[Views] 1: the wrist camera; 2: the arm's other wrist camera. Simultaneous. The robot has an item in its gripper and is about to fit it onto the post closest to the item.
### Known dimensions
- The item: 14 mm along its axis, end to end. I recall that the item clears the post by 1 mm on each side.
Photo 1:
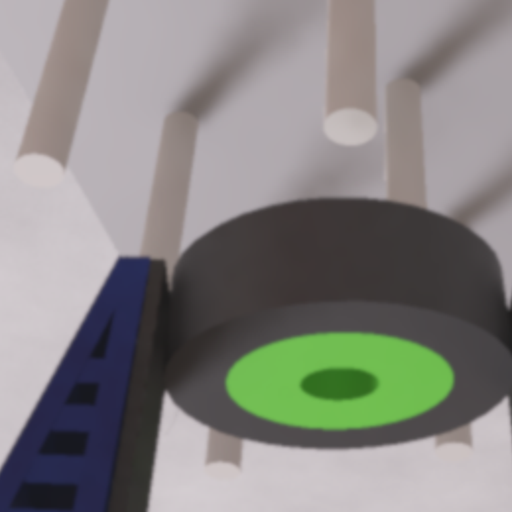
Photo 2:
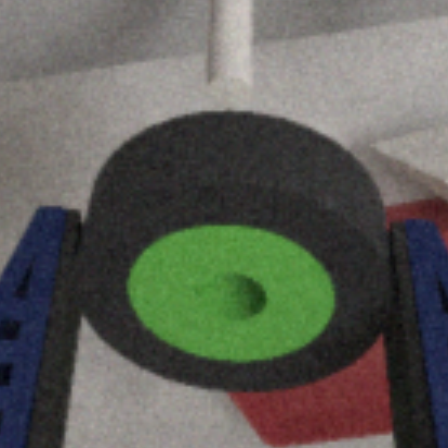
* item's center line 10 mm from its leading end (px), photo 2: (232, 275)
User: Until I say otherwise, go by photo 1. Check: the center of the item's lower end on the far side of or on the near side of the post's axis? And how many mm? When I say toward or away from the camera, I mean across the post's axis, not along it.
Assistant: far side, 1.6 mm
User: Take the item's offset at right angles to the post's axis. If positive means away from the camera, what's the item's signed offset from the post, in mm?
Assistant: +1.6 mm
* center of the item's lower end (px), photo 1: (336, 282)
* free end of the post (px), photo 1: (350, 127)
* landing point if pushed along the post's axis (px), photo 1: (339, 134)
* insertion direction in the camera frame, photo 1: [0.04, -0.67, 0.74]
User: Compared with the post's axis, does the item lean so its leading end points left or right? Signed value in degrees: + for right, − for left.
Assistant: -2.7
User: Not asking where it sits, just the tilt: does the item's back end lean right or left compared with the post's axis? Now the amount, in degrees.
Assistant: right, 2.7 degrees
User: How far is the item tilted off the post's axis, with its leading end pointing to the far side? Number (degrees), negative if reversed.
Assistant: -6.9
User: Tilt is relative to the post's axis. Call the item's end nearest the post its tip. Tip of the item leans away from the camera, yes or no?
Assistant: No
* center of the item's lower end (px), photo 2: (236, 219)
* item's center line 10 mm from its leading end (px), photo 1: (338, 356)
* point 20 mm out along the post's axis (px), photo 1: (349, 239)
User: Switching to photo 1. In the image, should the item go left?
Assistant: No
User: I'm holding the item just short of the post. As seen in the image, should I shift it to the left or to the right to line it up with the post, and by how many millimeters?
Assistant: To the right, 1.6 mm
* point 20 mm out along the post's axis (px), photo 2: (226, 193)
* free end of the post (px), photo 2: (228, 93)
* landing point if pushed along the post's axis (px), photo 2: (238, 86)
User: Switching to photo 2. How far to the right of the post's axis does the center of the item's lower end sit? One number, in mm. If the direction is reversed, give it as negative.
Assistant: 1.6
